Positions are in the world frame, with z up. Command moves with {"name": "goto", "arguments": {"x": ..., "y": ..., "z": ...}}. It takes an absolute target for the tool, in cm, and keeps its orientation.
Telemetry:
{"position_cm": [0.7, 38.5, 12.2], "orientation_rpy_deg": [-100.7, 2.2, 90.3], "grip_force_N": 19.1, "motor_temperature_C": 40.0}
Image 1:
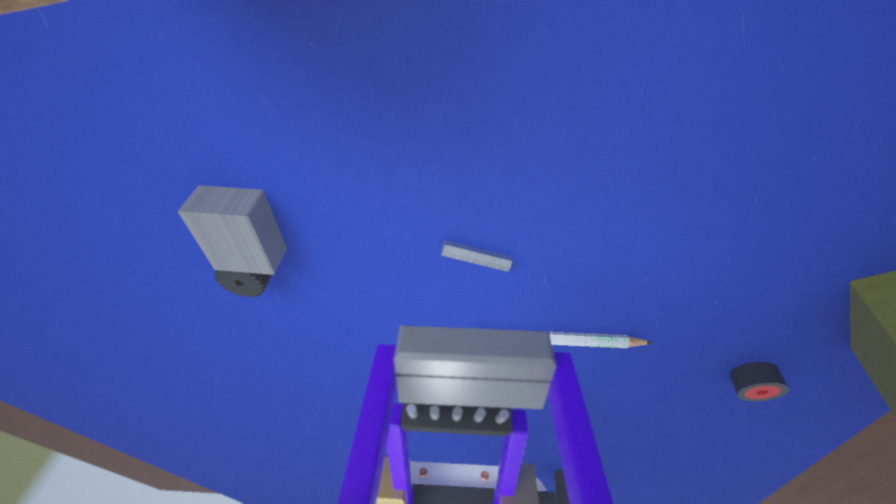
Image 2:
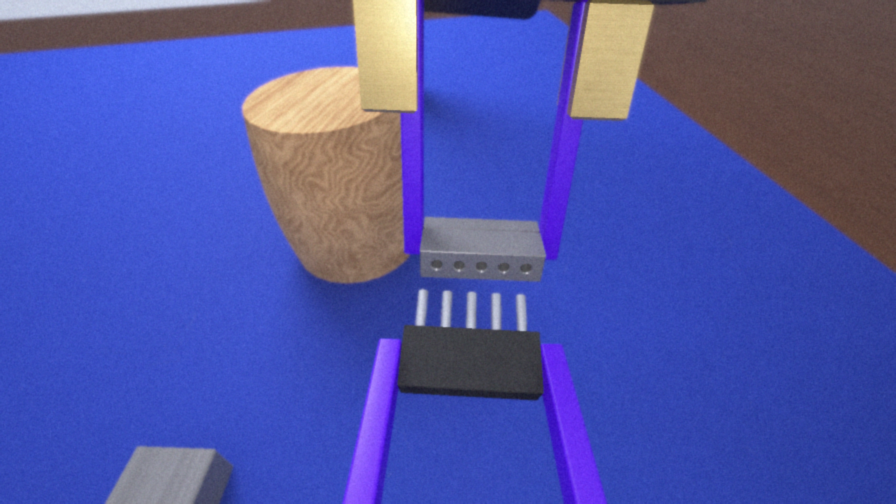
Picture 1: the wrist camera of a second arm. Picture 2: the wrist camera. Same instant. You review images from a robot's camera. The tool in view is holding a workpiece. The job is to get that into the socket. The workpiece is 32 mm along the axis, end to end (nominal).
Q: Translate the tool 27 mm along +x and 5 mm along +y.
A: {"name": "goto", "arguments": {"x": 3.4, "y": 39.0, "z": 12.2}}
